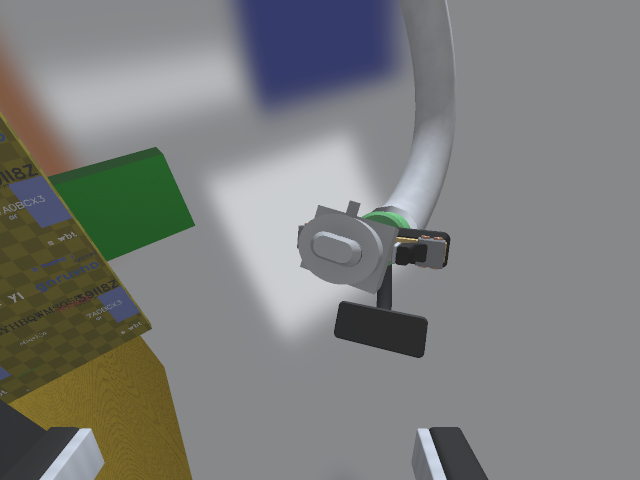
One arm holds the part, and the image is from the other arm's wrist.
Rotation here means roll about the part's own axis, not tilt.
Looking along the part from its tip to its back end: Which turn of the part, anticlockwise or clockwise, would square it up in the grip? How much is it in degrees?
11° anticlockwise

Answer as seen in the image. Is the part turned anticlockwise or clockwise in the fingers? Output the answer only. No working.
Clockwise

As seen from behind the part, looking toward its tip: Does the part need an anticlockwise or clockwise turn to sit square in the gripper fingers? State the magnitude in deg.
11° clockwise
